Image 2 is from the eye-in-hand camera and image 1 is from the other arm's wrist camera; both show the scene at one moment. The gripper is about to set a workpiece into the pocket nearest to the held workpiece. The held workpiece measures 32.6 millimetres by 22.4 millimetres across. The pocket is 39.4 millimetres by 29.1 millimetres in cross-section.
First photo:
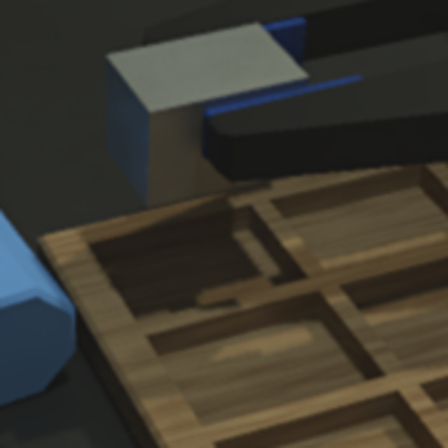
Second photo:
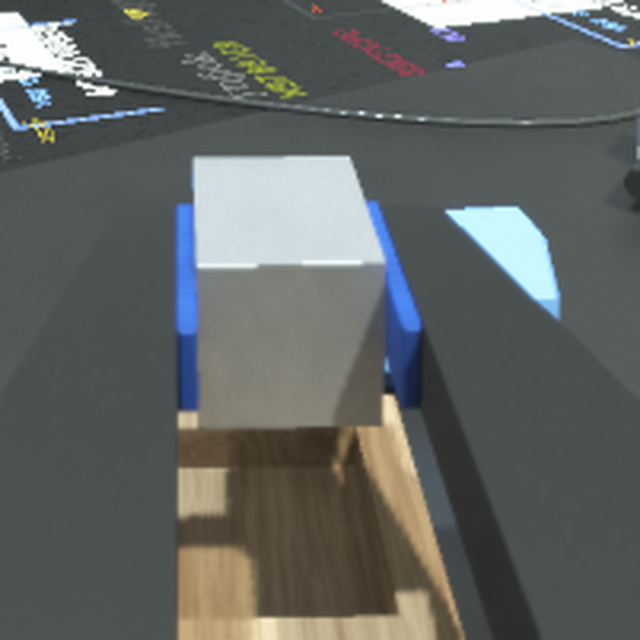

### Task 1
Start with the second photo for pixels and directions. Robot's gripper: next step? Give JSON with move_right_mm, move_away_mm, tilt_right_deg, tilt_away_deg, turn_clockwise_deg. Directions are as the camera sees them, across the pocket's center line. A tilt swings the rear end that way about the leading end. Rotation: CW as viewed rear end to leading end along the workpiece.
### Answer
{"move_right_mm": -1.5, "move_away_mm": 0.7, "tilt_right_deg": 0, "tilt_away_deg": 0, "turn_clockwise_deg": 0}
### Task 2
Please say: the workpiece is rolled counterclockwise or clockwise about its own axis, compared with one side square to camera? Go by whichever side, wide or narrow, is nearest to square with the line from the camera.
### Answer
counterclockwise
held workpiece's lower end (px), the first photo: (201, 160)
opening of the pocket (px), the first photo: (196, 260)
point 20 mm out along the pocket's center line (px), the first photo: (199, 181)
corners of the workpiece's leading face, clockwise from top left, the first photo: (106, 149), (251, 117), (298, 172), (148, 208)
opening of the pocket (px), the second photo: (269, 512)
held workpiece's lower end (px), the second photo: (280, 355)
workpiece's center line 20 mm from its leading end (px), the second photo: (280, 214)
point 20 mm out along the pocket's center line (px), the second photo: (269, 378)
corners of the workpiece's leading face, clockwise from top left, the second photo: (194, 296), (348, 293), (383, 426), (198, 429)
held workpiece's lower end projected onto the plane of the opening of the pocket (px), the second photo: (280, 515)
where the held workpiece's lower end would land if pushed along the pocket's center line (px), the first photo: (197, 256)
